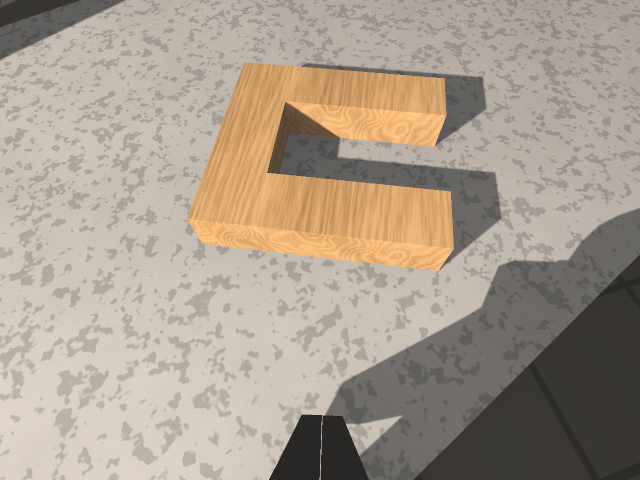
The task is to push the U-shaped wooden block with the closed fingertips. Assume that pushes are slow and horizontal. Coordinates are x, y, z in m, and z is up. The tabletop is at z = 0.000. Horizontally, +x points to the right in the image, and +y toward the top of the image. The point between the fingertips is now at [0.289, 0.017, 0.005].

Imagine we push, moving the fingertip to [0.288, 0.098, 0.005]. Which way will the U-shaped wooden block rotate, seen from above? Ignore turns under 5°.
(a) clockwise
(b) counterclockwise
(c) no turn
c
